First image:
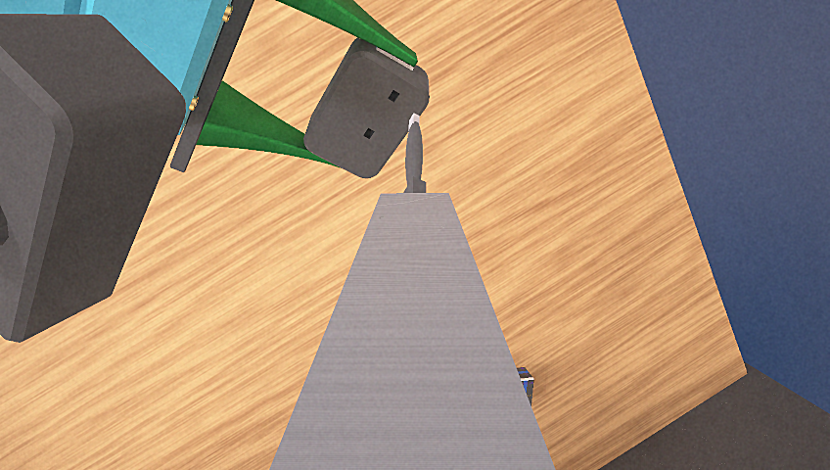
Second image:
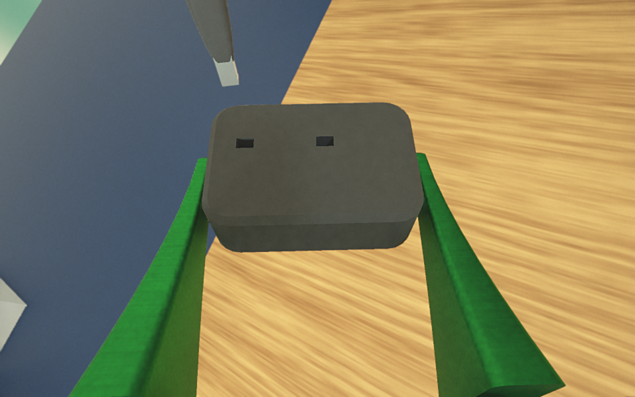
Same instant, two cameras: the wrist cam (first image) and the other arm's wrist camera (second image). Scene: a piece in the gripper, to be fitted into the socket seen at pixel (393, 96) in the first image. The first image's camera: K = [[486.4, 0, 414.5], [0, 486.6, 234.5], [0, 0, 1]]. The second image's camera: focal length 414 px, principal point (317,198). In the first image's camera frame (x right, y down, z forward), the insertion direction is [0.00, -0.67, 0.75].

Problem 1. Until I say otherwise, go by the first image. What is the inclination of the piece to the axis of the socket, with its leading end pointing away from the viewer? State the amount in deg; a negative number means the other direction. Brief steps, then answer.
If it were straight, the piece would be seen about 28° from end-on
It's seen about 27° from end-on
Its tail end leans 28 - 27 = 1° toward the viewer, so its leading end points away from the viewer
Answer: 1

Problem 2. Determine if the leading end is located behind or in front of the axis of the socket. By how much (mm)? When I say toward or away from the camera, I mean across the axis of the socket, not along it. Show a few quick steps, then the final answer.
The first image: leading end at (414,118), socket at (393,96)
The second image: leading end at (230,81), socket at (244,142)
Let g be the gap along the axis, d the offset away from the first image's camera, and s the offset to the right in the first image
s ≈ 7.5 mm
In the first image it looks 6.8 mm out along the axis: 0.44 g + 0.9 d - 0.04 s = 6.8
In the second image it looks 13.2 mm out along the axis: 0.62 g + 0.21 d + 0.76 s = 13.2
Solving: g = 11.3 mm, d = 2.4 mm
Answer: behind, 2.4 mm

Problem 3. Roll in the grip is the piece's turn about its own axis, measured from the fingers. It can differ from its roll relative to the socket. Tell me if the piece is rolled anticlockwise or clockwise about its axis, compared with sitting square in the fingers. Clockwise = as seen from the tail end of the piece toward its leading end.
clockwise

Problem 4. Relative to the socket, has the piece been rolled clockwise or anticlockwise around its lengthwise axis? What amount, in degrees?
anticlockwise, 6 degrees
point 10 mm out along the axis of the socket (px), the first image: (392,109)
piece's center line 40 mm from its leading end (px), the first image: (414,182)
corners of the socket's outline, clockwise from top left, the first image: (393,89), (400,93), (394,102), (387,98)
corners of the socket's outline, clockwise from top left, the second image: (236,138), (254,137), (253,147), (235,148)
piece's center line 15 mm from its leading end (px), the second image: (212,21)
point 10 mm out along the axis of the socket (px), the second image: (237,113)
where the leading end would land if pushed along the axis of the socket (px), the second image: (239,117)
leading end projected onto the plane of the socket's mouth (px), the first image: (414,103)
